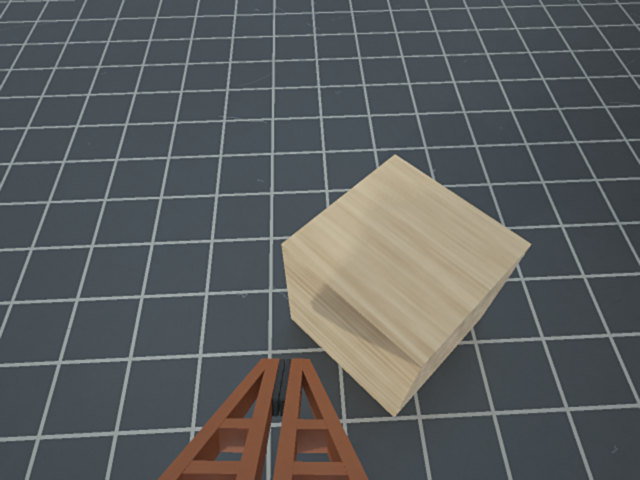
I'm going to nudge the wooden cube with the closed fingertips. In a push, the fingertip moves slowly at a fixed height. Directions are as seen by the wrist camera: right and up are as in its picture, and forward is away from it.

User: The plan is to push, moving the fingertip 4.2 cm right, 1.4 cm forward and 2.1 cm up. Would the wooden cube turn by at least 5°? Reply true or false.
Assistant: true

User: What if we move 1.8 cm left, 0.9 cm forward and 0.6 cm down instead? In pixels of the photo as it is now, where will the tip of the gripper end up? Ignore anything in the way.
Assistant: [225, 379]

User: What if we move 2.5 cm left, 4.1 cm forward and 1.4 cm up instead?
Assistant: [223, 296]

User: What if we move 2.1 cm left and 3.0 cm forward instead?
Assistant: [228, 340]

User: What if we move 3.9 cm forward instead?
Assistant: [294, 335]
